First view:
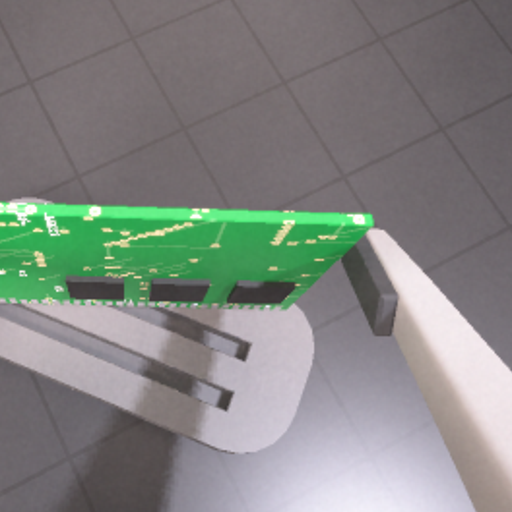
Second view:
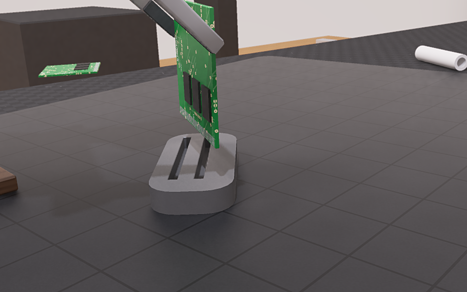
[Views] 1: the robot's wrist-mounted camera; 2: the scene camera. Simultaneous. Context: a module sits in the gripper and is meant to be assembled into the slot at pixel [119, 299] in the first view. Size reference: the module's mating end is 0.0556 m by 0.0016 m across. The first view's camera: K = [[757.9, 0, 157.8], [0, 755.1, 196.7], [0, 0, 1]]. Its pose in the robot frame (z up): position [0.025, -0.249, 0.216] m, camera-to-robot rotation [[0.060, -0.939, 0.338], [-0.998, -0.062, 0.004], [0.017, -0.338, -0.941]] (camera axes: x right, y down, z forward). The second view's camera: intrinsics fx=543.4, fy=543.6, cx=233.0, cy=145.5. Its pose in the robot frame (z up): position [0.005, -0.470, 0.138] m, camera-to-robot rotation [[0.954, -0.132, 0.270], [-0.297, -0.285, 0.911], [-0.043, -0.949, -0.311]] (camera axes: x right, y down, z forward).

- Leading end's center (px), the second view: [197, 128]
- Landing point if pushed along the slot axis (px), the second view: [199, 159]
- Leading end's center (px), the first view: [142, 302]
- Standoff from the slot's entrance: 14.3 mm
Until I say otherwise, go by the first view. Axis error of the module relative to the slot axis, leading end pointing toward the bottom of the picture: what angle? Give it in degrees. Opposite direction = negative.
0.2
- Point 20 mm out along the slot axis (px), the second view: [201, 112]
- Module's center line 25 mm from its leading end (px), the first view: [146, 270]
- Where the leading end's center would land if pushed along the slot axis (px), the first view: [142, 316]
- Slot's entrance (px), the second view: [204, 155]
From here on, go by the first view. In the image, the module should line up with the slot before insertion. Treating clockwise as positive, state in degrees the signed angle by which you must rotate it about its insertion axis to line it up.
+21.2°
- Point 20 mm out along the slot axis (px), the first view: [115, 277]
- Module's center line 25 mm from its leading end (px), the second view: [194, 72]
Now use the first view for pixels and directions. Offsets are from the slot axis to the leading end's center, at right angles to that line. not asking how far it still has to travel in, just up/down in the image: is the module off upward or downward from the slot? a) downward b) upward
a
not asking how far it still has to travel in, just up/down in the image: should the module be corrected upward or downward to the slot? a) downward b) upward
b
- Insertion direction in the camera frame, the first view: [-0.02, 0.34, 0.94]
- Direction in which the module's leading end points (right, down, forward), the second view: [0.03, 0.94, 0.34]
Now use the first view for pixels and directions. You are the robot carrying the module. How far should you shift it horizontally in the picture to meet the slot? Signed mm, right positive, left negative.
-4.9 mm
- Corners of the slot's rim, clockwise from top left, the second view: [204, 136], [212, 136], [203, 178], [193, 178]
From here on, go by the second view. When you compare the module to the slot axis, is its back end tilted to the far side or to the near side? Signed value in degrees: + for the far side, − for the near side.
-1.6
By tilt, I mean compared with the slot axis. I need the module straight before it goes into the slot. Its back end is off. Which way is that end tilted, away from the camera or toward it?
Toward the camera.
